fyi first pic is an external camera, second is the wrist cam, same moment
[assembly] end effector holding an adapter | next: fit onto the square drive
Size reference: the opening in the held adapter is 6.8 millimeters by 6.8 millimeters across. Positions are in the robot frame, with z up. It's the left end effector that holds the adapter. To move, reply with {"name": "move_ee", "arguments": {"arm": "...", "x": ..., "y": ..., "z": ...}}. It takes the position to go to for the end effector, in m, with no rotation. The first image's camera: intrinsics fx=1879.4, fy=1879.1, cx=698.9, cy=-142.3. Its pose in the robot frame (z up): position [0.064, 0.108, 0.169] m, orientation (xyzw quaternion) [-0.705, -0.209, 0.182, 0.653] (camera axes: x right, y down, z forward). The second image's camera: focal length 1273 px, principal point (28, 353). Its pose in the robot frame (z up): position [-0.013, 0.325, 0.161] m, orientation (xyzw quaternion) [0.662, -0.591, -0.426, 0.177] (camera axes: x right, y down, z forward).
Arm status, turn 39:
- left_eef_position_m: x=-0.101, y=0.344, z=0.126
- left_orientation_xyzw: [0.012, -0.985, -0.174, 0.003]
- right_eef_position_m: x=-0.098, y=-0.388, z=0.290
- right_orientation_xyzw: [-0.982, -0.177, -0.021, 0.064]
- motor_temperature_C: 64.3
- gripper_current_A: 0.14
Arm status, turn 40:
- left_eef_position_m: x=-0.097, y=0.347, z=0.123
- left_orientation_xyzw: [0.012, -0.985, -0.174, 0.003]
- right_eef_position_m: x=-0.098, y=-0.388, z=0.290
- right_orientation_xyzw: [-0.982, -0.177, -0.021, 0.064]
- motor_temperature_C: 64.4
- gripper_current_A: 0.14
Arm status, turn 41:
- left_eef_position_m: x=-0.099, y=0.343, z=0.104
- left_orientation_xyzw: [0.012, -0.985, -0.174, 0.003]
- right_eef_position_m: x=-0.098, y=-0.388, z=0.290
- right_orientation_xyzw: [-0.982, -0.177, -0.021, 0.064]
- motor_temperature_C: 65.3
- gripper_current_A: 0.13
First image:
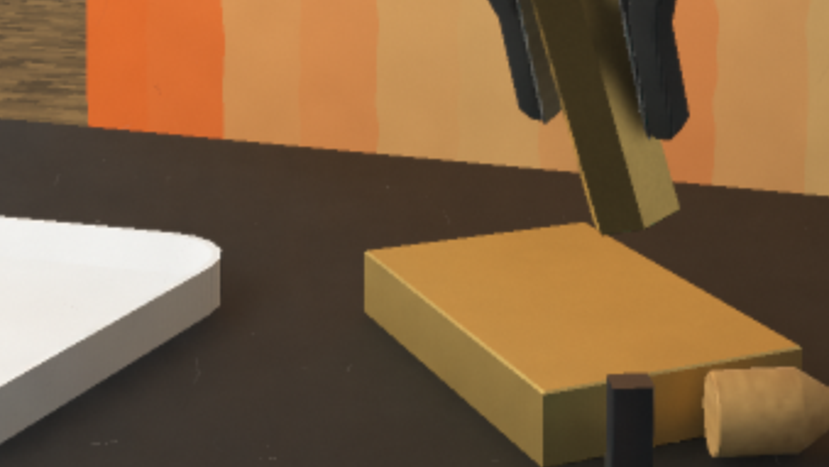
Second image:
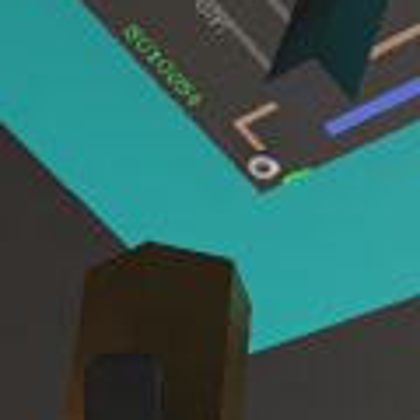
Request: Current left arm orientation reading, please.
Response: [0.012, -0.985, -0.174, 0.003]
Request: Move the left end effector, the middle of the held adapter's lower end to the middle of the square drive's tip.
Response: {"name": "move_ee", "arguments": {"arm": "left", "x": -0.096, "y": 0.337, "z": 0.081}}
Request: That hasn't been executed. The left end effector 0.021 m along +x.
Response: {"name": "move_ee", "arguments": {"arm": "left", "x": -0.078, "y": 0.343, "z": 0.104}}
